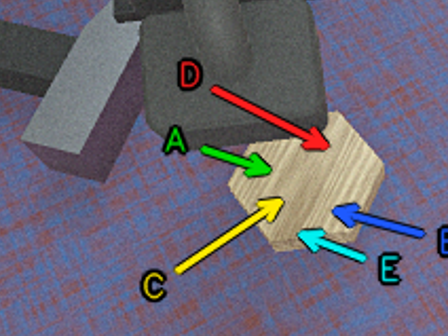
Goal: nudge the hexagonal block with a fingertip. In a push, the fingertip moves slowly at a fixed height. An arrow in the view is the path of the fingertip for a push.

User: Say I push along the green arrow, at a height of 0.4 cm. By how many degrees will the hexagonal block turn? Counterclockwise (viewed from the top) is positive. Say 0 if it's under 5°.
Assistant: 0
